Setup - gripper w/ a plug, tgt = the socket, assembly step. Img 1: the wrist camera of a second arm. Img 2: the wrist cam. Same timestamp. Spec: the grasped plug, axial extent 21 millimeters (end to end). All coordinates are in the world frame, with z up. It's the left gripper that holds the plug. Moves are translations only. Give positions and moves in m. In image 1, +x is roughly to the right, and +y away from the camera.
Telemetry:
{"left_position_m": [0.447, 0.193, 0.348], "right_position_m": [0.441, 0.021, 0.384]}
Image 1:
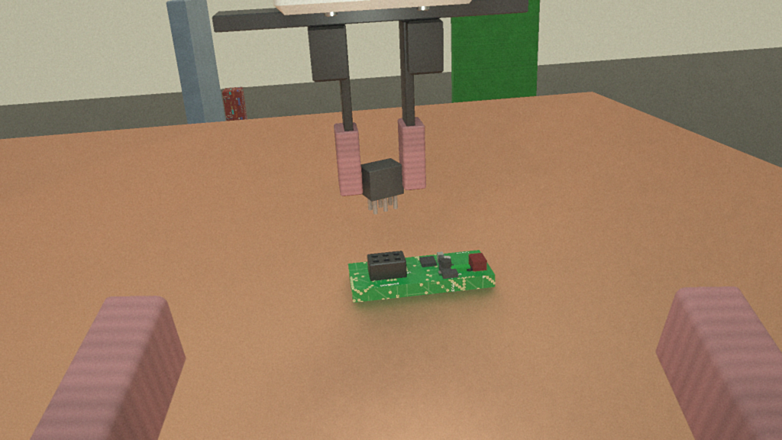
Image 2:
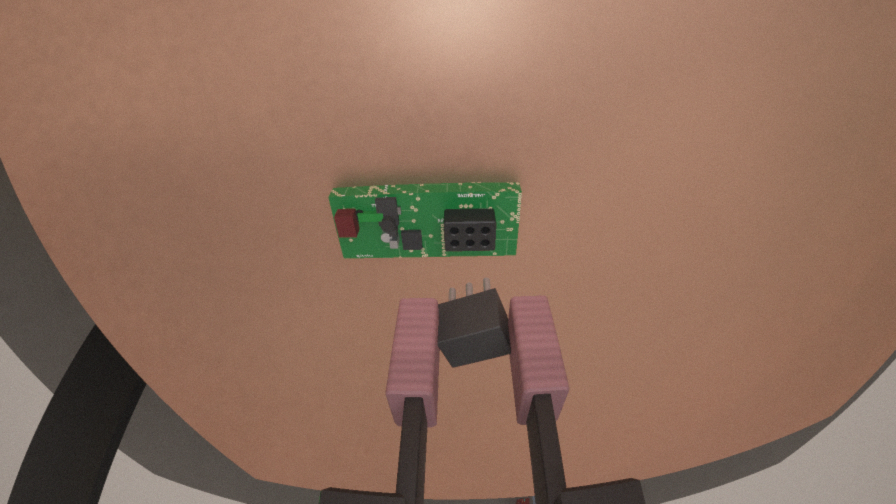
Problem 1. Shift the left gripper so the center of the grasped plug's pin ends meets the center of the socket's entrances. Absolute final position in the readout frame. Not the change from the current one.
[0.447, 0.191, 0.325]

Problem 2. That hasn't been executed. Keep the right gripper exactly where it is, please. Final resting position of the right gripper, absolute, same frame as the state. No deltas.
[0.441, 0.021, 0.384]
